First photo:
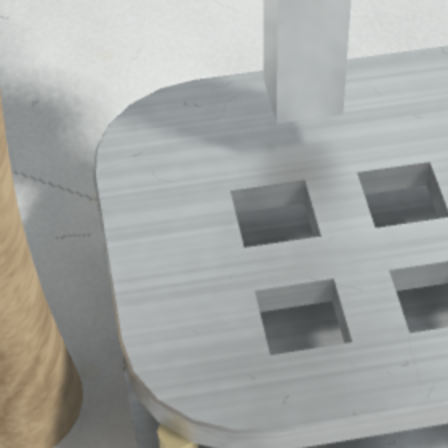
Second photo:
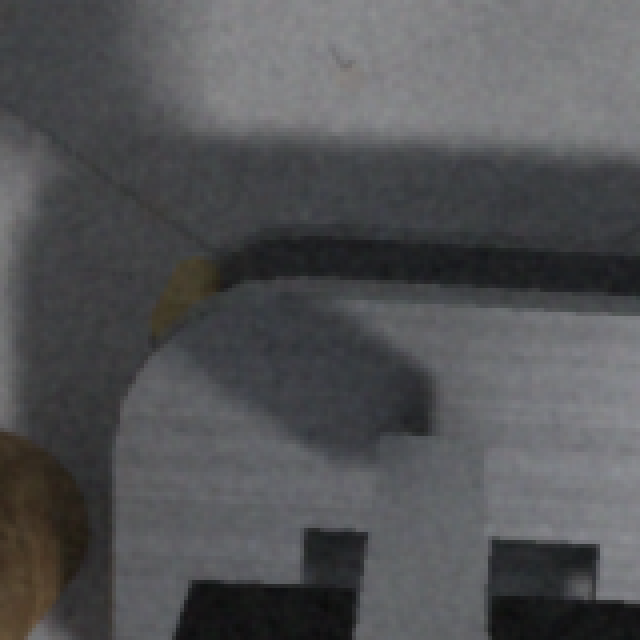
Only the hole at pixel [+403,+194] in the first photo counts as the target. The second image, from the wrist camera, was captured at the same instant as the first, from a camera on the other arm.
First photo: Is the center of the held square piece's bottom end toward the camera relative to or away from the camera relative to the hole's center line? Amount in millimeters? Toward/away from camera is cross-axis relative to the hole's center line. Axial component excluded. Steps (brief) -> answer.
The first photo: tip at [302, 96], hole at [403, 194]
The second photo: tip at [429, 482], hole at [541, 591]
Let g be the gap along the axis, d the offset away from the first photo's camera, and s the offset to the right in the first photo
s ≈ -15.3 mm
In the first photo it looks 11.9 mm out along the axis: 0.69 g + 0.72 d + 0.05 s = 11.9
In the second photo it looks -10.6 mm out along the axis: 0.45 g - 0.81 d + 0.38 s = -10.6
Solving: g = 7.7 mm, d = 10.2 mm
=> away, 10.2 mm
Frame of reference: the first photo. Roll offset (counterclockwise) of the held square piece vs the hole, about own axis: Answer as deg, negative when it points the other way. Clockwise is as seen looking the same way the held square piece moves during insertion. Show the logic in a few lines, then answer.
Across its tip, its midline runs from [269, 101] to [335, 92]
Matched to the hole, that would run from [269, 101] to [335, 92]
So it's rolled about 0°
=> 0
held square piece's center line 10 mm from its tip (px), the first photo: [304, 40]
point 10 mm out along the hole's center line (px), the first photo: [410, 142]
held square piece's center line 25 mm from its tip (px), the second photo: [423, 608]
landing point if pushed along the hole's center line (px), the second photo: [431, 451]
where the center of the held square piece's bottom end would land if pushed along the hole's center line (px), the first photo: [301, 135]
